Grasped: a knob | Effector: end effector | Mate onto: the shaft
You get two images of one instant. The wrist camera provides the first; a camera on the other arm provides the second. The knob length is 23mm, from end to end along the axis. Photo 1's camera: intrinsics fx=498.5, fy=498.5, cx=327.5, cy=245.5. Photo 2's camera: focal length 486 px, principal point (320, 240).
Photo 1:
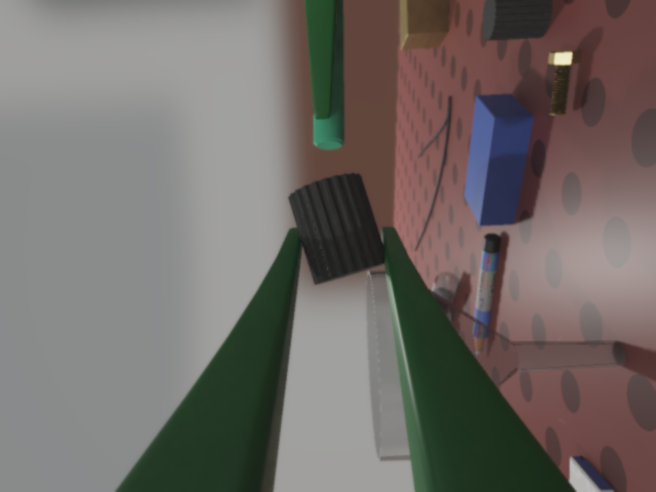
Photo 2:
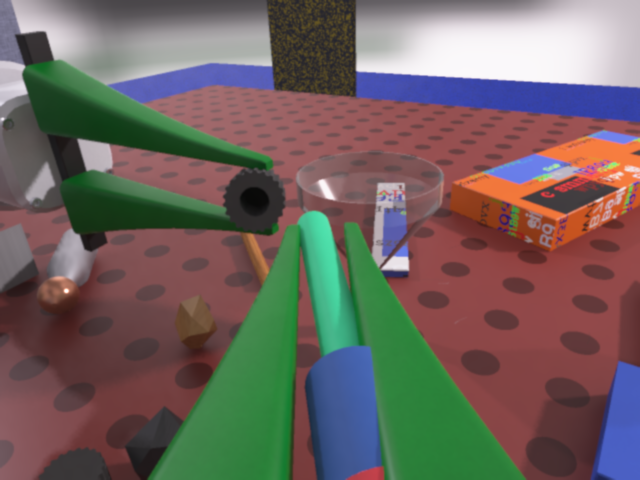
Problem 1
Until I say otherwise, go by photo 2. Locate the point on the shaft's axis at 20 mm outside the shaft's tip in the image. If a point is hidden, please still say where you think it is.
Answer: (305, 194)
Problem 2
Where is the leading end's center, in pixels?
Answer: (254, 201)
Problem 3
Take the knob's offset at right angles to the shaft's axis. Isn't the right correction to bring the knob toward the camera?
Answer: No
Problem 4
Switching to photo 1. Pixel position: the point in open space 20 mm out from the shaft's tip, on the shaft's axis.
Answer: (329, 213)
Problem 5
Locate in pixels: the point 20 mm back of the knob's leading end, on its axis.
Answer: (348, 262)
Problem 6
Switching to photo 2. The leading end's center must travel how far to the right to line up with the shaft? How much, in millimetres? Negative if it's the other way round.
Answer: 16.0
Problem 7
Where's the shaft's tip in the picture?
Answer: (312, 223)
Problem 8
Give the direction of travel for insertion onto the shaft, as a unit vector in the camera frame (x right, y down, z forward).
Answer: [0.13, 0.49, -0.86]
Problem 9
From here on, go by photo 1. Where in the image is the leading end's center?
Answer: (324, 187)
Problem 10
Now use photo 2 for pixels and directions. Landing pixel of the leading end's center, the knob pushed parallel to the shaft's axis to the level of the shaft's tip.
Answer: (254, 226)
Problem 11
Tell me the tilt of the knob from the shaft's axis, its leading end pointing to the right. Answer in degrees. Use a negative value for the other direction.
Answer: -1
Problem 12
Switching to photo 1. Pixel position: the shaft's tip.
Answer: (329, 145)
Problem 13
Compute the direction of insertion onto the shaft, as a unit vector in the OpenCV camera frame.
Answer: [0.00, -0.99, 0.13]
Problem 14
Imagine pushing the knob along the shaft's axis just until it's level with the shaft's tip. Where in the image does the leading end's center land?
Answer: (324, 124)
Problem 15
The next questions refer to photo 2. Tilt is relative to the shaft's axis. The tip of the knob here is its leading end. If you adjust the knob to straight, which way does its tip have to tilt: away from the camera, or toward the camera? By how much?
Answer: Away from the camera, 17 degrees
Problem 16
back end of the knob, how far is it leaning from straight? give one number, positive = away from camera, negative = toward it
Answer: +17°
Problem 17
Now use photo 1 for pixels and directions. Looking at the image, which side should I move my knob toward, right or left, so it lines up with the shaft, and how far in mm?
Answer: Right, 1.3 mm
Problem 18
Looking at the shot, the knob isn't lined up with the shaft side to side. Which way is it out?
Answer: Left
